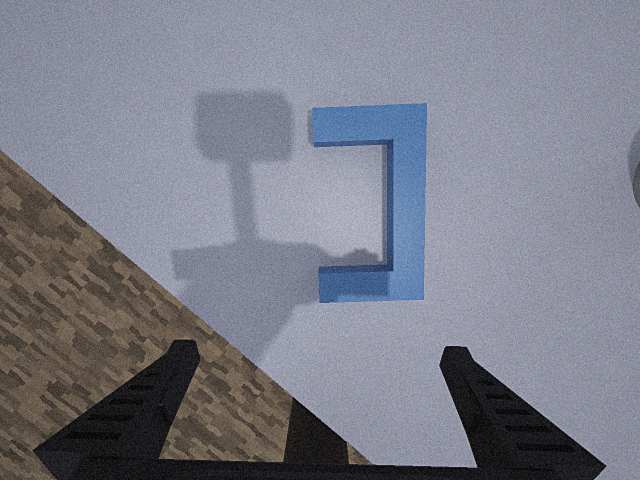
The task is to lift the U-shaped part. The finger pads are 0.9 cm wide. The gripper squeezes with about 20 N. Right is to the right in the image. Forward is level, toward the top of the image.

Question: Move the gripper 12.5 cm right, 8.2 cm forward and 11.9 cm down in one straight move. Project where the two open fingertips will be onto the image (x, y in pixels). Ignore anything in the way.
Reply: (422, 167) and (551, 169)

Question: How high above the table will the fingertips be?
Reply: -0.1 cm

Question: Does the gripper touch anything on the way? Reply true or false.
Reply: true
